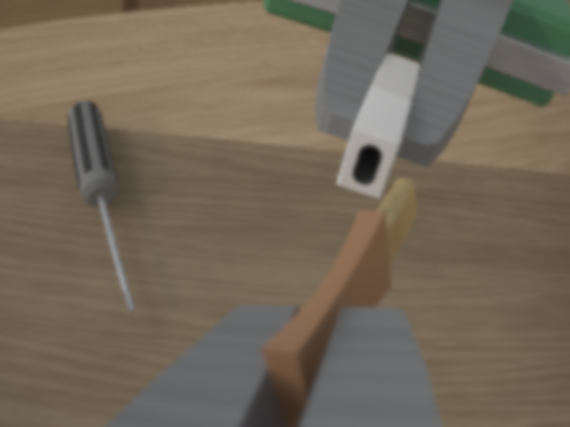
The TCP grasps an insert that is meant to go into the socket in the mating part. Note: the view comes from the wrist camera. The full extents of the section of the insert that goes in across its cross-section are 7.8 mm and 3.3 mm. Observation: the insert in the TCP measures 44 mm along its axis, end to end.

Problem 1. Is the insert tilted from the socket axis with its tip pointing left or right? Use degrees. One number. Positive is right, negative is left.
10

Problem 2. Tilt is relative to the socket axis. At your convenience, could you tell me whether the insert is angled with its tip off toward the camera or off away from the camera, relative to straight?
Away

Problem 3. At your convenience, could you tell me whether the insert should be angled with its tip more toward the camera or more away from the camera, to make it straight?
Toward

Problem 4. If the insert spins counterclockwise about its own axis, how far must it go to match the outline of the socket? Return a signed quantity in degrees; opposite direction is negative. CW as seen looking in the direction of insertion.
-22

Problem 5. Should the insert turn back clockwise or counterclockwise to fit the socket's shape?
clockwise

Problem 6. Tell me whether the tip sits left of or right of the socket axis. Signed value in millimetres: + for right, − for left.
7.9

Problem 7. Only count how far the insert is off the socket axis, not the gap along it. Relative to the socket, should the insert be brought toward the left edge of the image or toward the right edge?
It should be brought toward the left edge.
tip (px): [406, 199]
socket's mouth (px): [367, 165]
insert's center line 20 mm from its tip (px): [366, 266]
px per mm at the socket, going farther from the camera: 4.7

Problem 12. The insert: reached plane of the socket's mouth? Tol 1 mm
no
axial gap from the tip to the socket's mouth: 9.5 mm
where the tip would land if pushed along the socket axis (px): [412, 167]
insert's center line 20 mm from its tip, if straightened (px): [388, 288]
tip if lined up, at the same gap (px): [356, 196]
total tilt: 12°
